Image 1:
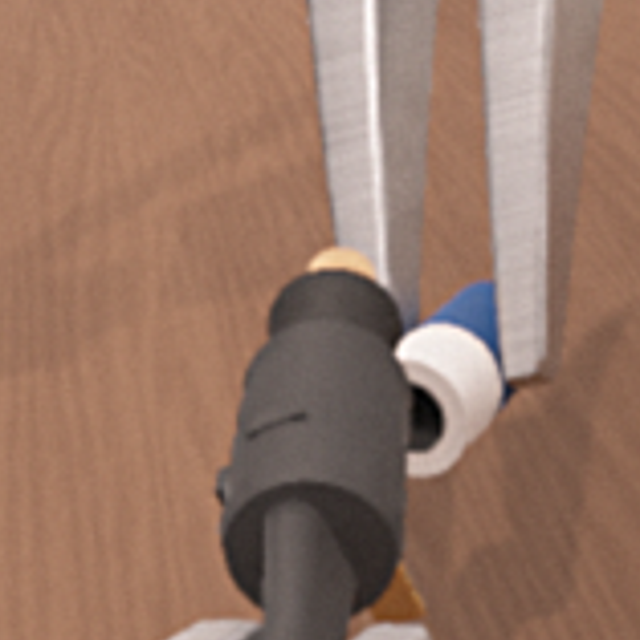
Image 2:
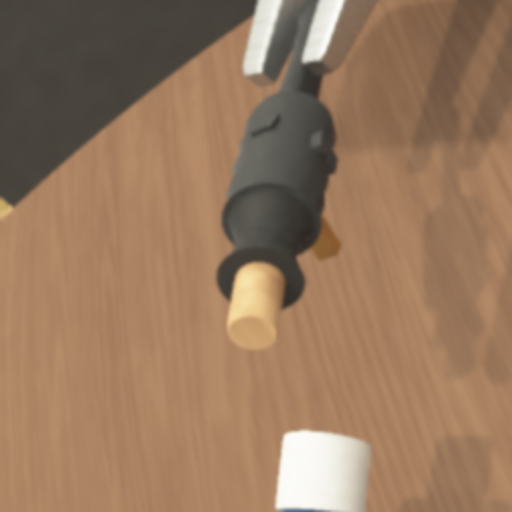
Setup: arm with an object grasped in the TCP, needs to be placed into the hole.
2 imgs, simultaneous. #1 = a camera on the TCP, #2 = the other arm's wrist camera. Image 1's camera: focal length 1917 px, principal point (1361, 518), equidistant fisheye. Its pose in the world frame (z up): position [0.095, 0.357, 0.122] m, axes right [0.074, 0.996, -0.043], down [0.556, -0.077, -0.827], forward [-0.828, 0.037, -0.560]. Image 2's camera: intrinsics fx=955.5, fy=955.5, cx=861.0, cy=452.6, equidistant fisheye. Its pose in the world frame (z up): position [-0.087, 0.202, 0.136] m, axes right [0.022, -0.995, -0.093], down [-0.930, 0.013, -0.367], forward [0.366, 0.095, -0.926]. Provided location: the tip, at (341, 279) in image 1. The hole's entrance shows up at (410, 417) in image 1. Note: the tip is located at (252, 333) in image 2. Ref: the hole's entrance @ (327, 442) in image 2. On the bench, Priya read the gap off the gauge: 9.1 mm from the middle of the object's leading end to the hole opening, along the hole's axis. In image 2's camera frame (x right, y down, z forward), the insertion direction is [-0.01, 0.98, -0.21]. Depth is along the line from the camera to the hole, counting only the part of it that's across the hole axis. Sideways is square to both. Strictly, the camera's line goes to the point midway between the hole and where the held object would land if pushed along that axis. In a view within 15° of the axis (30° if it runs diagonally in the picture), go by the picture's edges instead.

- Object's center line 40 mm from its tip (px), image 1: (308, 576)
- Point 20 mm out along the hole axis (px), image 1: (322, 507)
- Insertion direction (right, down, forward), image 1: [-0.07, -0.41, 0.91]
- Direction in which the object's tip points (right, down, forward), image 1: [-0.36, -0.60, 0.71]
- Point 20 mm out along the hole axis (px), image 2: (349, 292)
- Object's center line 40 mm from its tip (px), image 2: (294, 116)
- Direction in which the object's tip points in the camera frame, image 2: [0.26, 0.84, -0.48]
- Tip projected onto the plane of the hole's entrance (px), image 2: (239, 411)
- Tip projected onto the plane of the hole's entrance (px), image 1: (383, 247)
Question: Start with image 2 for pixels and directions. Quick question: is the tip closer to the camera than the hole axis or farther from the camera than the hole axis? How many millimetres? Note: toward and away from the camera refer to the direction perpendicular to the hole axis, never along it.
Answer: Closer, 11.4 mm
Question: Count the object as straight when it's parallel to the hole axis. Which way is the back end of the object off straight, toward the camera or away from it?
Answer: Away from the camera, by 23°.
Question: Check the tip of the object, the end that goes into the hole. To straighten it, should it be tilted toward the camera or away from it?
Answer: Away from it
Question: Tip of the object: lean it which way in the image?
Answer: Left
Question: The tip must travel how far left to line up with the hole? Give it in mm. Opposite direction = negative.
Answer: -11.4
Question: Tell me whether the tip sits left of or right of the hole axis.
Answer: Left
